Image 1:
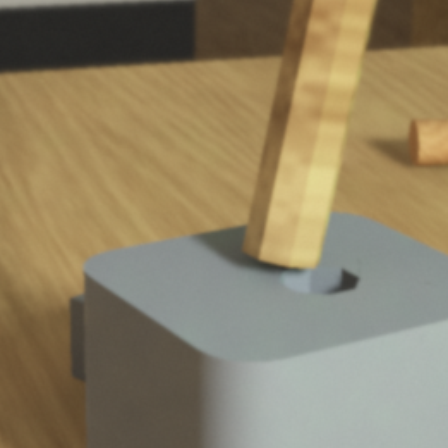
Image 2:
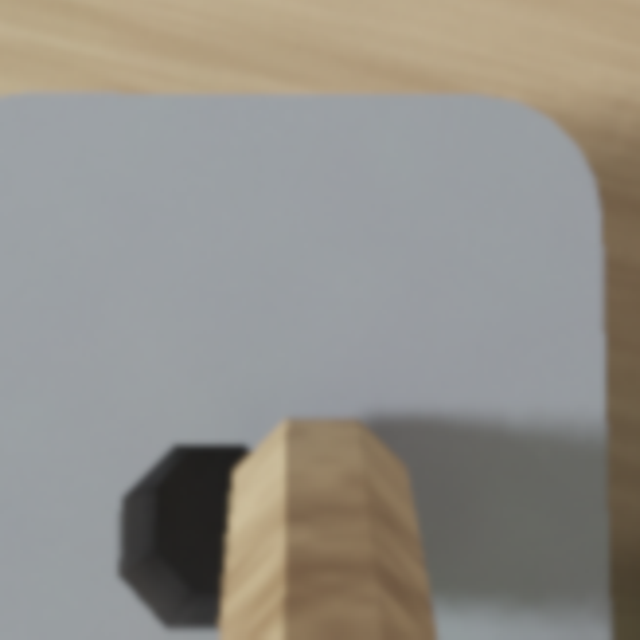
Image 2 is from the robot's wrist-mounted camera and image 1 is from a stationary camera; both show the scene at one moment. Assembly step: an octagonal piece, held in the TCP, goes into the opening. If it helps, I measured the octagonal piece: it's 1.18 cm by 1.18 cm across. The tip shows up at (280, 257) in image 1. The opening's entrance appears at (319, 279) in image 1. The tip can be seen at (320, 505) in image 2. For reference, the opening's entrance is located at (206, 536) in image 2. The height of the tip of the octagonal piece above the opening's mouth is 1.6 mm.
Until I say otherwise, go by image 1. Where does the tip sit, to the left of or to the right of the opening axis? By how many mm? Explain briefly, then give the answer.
Tip at (280, 257), opening at (319, 279)
Gap along the axis ≈ 1.6 mm
Pushed straight in, it lands at (280, 266)
Its miss has a component of 39.1 px to the left
Scale that way ≈ 6.41 px/mm
Offset = 39.1 / 6.41 = 6.1 mm
Final answer: Left, 6.1 mm

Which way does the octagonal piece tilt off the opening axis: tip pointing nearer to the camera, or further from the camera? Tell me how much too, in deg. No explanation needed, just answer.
Nearer, 9 degrees

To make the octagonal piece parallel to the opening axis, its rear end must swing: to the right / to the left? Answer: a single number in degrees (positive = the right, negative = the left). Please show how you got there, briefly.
Tip at (280, 257)
30 mm back along its center line: (320, 69)
If it were straight, that would be at (285, 70)
The difference has a component of 35.2 px to the right
At about 6.55 px/mm, that's 35.2 / 6.55 = 5.4 mm
Its rear end leans asin(5.4 / 30) = 10° that way, so its tip points to the left
Final answer: -10

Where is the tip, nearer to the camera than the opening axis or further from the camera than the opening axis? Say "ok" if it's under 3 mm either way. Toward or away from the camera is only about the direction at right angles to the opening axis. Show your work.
Tip at (280, 257), opening at (319, 279)
Gap along the axis ≈ 1.6 mm
Pushed straight in, it lands at (280, 266)
Its miss has a component of 12.0 px further from the camera
Scale that way ≈ 2.25 px/mm
Offset = 12.0 / 2.25 = 5.3 mm
Final answer: Further
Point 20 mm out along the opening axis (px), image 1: (323, 155)
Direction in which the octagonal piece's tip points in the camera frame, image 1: [-0.20, 0.96, 0.20]
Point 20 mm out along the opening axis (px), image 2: (188, 553)
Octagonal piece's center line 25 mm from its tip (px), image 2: (326, 629)
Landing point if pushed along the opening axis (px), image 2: (321, 504)

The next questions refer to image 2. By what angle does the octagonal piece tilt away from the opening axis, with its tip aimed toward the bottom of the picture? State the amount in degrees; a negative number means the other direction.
-13

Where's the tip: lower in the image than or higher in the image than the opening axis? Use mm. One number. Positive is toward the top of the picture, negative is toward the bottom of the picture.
2.0
